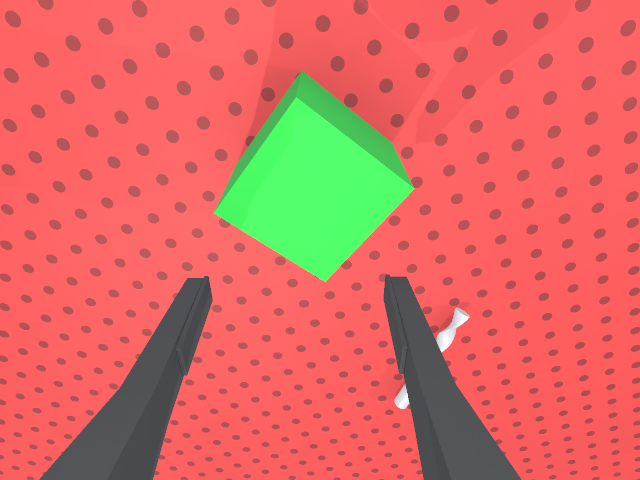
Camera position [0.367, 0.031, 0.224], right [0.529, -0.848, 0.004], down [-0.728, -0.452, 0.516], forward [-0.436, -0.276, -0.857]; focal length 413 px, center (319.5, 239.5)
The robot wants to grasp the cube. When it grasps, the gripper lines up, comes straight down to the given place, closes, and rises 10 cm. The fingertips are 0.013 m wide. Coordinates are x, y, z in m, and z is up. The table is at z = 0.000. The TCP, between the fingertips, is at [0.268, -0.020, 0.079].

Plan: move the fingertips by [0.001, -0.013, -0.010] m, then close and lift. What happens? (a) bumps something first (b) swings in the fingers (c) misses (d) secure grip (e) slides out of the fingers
c

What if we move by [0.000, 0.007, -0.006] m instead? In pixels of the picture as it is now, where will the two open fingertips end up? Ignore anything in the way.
[200, 273] and [370, 272]

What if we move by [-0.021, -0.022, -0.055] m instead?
[251, 271] and [380, 270]

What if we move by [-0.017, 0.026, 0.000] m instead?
[141, 290] and [313, 288]

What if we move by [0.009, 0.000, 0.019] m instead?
[209, 303] and [405, 301]

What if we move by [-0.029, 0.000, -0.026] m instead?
[199, 293] and [344, 292]

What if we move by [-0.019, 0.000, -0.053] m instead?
[218, 252] and [351, 251]
